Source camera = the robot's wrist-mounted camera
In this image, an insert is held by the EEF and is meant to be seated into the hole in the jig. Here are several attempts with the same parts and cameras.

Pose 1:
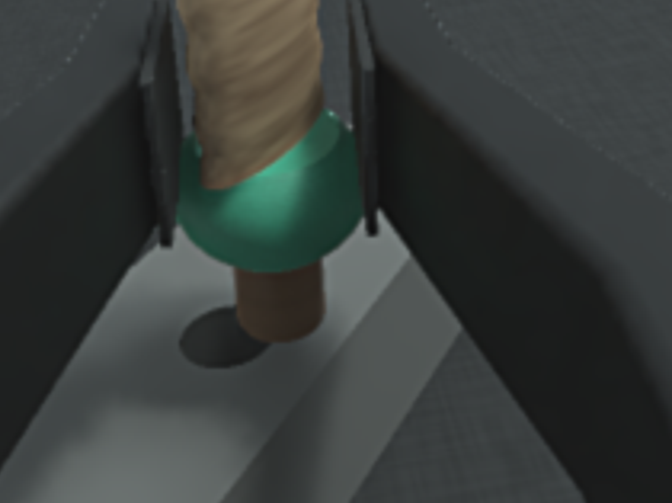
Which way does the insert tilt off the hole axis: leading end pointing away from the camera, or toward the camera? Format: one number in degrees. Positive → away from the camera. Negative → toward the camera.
5
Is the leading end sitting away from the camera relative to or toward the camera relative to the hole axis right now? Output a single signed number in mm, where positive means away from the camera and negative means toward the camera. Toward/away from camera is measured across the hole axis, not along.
-5.5
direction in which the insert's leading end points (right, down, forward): [0.07, 0.89, 0.45]

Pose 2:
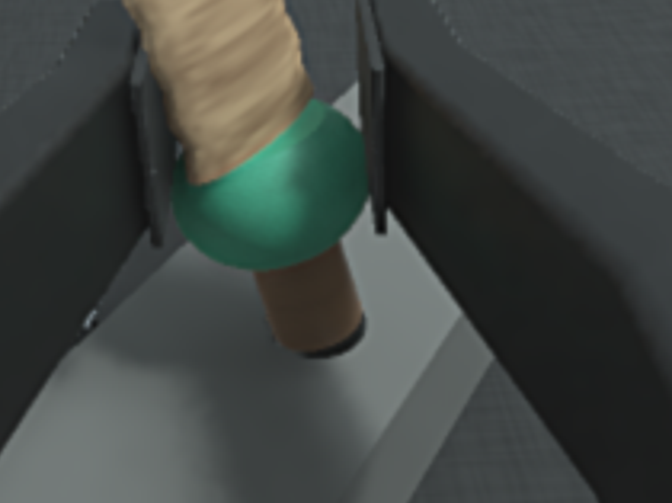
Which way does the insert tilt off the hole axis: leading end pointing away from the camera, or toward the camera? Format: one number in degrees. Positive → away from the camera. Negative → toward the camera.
-9
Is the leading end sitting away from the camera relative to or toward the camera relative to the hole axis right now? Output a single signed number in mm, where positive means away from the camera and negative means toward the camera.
-4.1
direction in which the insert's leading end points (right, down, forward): [0.29, 0.91, 0.30]
